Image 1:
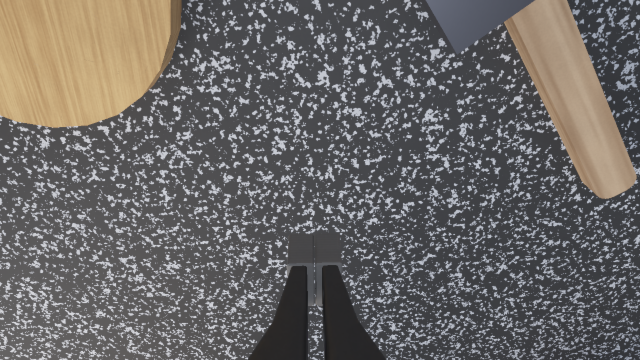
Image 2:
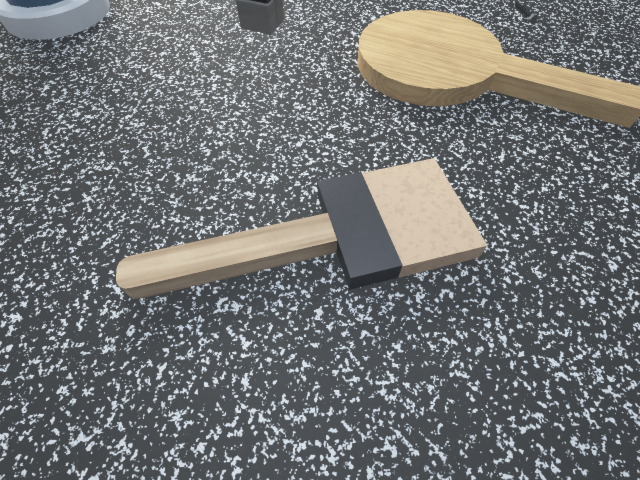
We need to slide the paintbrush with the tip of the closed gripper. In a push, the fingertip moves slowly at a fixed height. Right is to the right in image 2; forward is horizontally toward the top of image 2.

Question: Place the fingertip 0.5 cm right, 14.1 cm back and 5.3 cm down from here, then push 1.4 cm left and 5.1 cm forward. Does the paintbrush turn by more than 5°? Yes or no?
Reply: Yes
